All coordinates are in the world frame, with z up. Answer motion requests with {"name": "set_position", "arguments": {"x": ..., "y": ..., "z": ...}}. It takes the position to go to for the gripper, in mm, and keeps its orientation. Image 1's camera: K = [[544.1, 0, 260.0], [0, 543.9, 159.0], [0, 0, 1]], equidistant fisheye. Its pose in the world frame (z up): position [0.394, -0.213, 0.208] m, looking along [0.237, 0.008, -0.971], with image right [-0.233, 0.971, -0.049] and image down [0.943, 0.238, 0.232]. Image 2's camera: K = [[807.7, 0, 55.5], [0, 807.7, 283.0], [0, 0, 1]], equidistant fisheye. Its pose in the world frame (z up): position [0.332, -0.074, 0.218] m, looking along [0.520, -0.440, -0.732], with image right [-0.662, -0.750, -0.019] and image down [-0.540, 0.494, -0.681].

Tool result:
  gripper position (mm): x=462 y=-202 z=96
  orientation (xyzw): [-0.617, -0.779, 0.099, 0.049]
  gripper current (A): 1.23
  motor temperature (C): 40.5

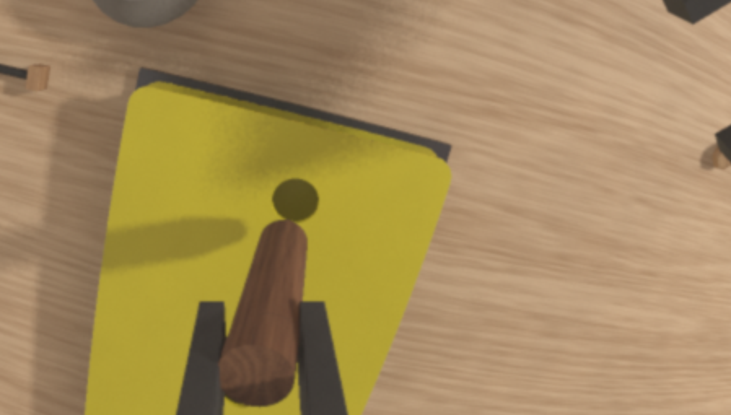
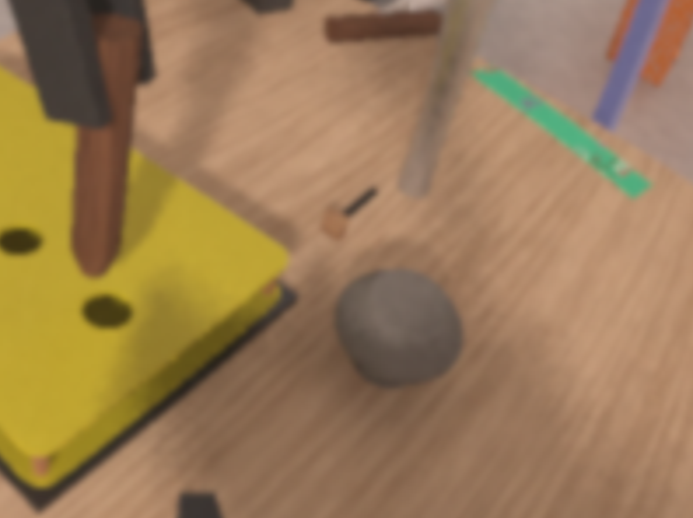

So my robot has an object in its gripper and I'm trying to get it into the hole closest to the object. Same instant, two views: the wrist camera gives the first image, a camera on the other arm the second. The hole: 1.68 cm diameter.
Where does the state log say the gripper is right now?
x=462 y=-202 z=96
